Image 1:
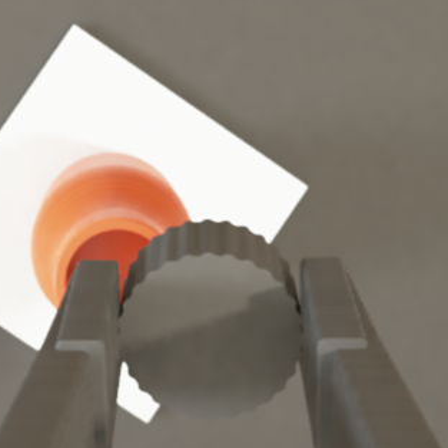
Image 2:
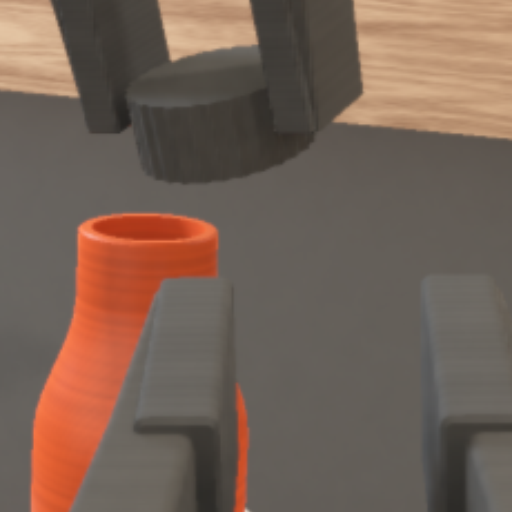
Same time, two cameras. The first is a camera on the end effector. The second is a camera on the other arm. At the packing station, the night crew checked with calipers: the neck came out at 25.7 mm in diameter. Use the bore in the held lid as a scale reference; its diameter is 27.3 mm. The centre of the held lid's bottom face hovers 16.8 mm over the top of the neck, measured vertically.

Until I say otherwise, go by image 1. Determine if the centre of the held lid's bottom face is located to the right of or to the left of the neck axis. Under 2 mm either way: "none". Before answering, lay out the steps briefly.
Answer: Leading end at (209, 298), neck at (117, 281)
Gap along the axis ≈ 16.8 mm
Pushed straight on, it lands at (199, 278)
Its miss has a component of 81.9 px to the right
Scale that way ≈ 4.98 px/mm
Offset = 81.9 / 4.98 = 16.4 mm
Final answer: right

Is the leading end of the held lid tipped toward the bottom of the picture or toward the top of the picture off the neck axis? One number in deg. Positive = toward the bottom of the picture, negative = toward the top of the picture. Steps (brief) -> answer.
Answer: Leading end at (209, 298)
10 mm back along its center line: (209, 326)
If it were straight, that would be at (216, 311)
The difference has a component of 15.3 px toward the bottom of the picture
At about 5.74 px/mm, that's 15.3 / 5.74 = 2.7 mm
Its rear end leans asin(2.7 / 10) = 16° that way, so its leading end points toward the top of the picture
Final answer: -16
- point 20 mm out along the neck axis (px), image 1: (120, 305)
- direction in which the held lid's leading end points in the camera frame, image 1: [0.04, -0.28, 0.96]
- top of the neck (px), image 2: (148, 227)
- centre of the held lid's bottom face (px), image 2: (229, 148)
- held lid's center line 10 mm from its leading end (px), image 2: (218, 96)
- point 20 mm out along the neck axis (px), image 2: (152, 120)
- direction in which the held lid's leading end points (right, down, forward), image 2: [0.19, 0.95, 0.24]
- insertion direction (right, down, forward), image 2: [-0.04, 1.00, 0.07]
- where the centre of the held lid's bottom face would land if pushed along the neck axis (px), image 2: (225, 240)

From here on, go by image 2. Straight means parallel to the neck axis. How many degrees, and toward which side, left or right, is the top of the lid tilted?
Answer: 13 degrees, left

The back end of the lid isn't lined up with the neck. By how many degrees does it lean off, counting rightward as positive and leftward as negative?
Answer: -13°

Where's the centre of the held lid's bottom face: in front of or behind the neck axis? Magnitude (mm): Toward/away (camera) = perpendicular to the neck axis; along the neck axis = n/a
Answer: 8.6 mm in front
